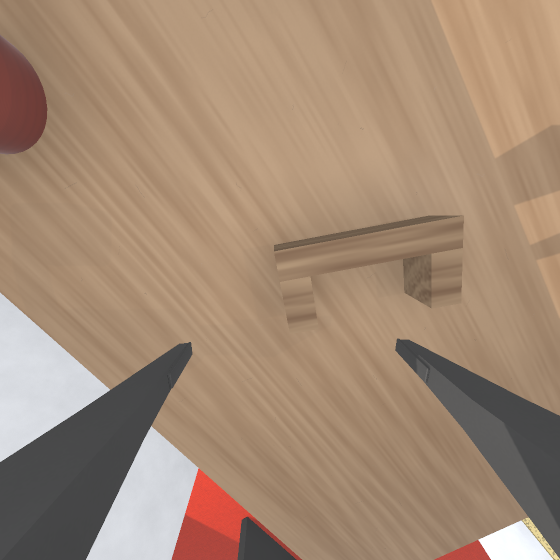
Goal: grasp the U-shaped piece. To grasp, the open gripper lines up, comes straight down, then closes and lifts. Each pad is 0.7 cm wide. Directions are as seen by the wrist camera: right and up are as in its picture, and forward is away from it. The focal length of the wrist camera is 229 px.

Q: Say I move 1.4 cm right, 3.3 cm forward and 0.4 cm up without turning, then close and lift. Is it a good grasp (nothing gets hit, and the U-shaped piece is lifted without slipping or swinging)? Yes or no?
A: No

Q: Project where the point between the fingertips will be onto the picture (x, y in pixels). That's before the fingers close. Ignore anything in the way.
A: (314, 324)
